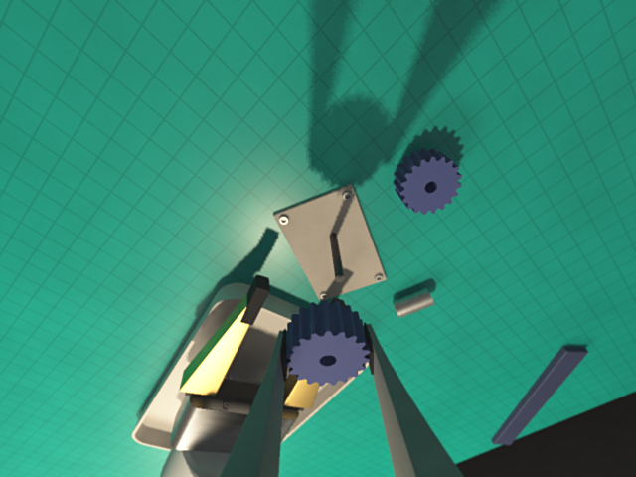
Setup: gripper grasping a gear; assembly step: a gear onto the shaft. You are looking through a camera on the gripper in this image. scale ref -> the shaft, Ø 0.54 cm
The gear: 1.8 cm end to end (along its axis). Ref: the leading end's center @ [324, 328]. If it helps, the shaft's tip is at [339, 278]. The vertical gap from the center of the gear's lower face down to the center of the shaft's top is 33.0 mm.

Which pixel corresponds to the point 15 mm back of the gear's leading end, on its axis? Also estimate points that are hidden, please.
[327, 355]
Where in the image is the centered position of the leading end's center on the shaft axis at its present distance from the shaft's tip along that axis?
[346, 323]
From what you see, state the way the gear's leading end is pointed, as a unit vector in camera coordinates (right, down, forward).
[-0.05, -0.53, 0.85]
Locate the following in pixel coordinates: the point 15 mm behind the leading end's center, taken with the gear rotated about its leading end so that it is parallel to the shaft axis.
[326, 355]
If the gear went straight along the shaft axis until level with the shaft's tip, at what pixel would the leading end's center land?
[321, 283]
